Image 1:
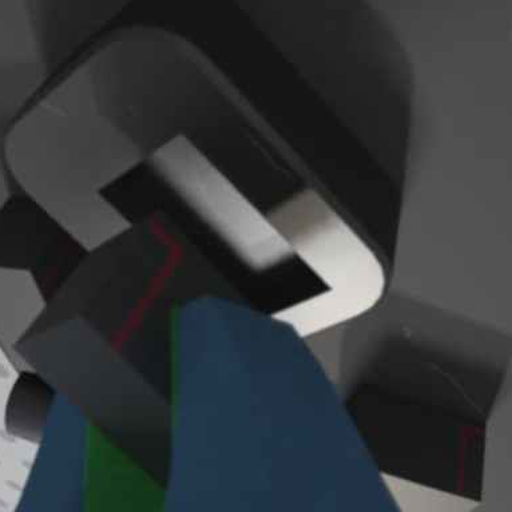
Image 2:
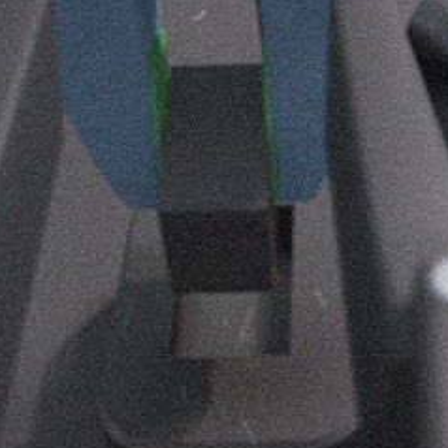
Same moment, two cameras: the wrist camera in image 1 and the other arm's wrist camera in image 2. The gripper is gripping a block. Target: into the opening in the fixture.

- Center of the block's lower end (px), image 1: (196, 308)
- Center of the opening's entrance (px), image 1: (214, 241)
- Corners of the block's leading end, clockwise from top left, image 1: (90, 250), (160, 208), (305, 365), (226, 390)
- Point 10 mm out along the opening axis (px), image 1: (196, 284)
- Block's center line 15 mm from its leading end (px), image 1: (154, 379)
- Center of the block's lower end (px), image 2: (226, 217)
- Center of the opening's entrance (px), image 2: (235, 276)
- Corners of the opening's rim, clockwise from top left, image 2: (186, 208), (295, 204), (289, 355), (168, 358)
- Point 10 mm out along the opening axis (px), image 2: (228, 239)
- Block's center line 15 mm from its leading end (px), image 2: (219, 162)
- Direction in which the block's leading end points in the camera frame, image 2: [0.08, 0.71, 0.70]
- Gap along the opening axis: 1.38 cm
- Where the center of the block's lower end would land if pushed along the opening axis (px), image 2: (235, 269)
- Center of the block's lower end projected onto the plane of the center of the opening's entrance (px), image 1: (221, 248)

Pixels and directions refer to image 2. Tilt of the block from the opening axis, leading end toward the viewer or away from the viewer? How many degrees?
Away, 6.3°

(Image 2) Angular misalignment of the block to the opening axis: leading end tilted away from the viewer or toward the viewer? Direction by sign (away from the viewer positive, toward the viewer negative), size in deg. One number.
6.3

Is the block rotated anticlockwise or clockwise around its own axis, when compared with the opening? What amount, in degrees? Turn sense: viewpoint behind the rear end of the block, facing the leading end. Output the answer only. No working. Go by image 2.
Anticlockwise, 1.0°

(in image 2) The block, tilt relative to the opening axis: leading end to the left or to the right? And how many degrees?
Left, 1.3°

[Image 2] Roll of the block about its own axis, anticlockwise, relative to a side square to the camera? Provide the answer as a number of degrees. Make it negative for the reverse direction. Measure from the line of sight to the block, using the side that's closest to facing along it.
-8.0

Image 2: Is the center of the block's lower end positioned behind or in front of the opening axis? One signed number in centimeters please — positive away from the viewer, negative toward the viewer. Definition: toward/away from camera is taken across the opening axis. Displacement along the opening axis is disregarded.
0.17
